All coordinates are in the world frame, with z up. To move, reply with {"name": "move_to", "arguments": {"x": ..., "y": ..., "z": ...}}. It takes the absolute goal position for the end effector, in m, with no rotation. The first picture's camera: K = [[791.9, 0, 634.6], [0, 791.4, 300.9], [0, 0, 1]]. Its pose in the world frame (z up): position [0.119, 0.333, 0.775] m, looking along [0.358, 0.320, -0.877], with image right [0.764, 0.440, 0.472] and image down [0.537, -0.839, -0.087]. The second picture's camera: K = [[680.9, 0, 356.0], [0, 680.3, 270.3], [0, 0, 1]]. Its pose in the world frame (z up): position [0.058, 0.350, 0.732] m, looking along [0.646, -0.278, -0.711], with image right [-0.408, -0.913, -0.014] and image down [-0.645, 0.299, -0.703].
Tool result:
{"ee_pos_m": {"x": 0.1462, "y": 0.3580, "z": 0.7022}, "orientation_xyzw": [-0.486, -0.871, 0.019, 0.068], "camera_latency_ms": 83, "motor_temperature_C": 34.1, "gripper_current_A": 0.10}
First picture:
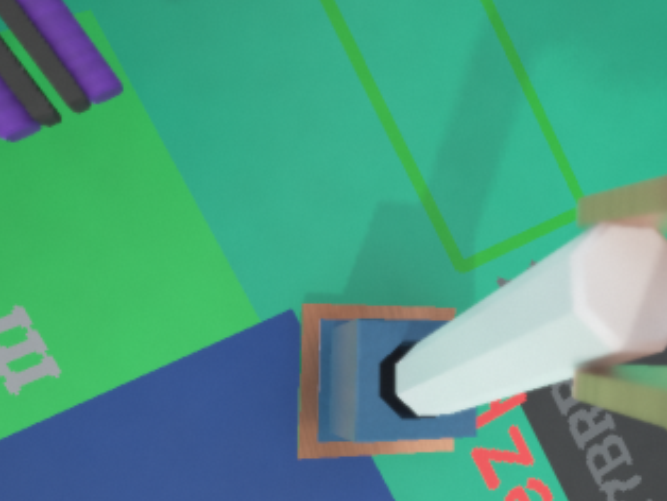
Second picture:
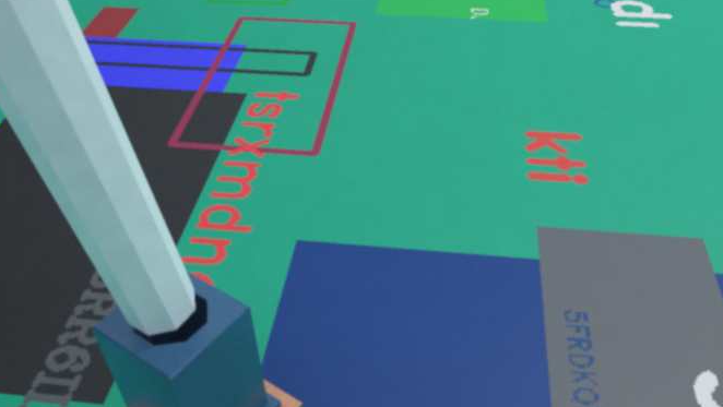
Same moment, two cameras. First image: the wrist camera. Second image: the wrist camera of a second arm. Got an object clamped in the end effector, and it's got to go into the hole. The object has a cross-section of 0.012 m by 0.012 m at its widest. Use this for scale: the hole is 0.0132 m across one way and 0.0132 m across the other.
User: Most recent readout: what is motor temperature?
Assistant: 34.1 C
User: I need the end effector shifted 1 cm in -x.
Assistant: {"name": "move_to", "arguments": {"x": 0.1362, "y": 0.3580, "z": 0.7022}}
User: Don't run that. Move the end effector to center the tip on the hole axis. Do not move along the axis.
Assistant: {"name": "move_to", "arguments": {"x": 0.1446, "y": 0.3571, "z": 0.7022}}
